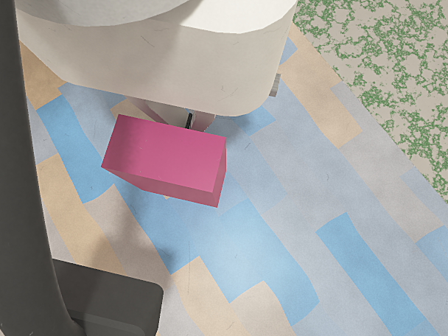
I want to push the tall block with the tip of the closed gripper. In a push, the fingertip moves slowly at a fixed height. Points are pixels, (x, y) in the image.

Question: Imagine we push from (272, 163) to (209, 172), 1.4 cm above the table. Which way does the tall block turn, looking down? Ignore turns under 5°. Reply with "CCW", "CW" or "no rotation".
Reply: no rotation

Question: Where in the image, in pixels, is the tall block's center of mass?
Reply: (176, 168)

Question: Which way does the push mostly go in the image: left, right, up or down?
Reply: left
